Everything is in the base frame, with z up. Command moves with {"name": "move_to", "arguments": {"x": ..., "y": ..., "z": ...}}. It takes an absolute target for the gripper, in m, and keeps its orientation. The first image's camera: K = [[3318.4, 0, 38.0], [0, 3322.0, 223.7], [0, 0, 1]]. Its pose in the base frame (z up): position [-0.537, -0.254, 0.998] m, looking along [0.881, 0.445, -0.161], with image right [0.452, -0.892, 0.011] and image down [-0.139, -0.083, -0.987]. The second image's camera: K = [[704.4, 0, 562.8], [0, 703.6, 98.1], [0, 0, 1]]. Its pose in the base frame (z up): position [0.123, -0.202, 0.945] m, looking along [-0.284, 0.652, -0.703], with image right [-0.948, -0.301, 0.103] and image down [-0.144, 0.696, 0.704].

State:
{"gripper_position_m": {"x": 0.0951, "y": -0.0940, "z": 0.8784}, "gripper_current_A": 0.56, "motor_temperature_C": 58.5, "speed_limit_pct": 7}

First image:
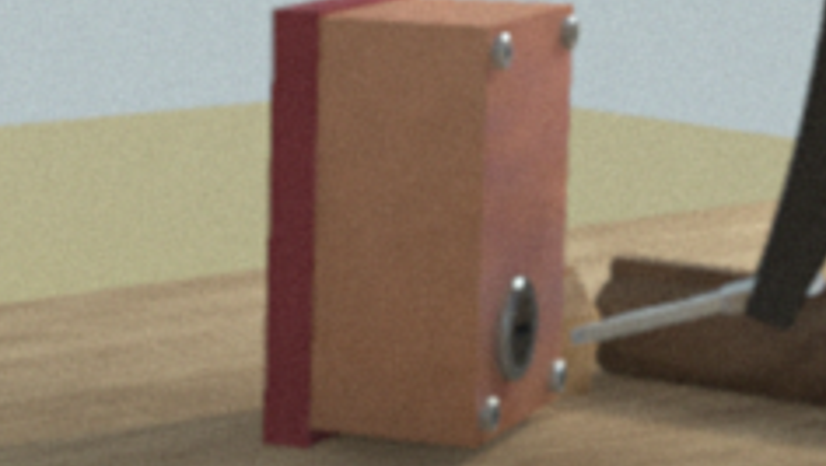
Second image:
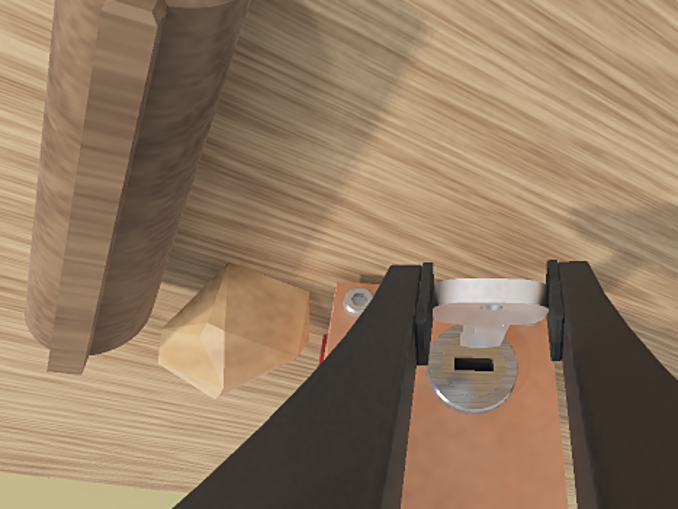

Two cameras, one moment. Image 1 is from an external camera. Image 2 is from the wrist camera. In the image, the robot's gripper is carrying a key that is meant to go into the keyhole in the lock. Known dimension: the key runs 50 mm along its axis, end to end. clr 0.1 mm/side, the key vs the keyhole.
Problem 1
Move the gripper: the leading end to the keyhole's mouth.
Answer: {"name": "move_to", "arguments": {"x": 0.0940, "y": -0.0840, "z": 0.8790}}
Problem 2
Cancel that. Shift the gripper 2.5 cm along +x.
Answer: {"name": "move_to", "arguments": {"x": 0.1201, "y": -0.0940, "z": 0.8784}}
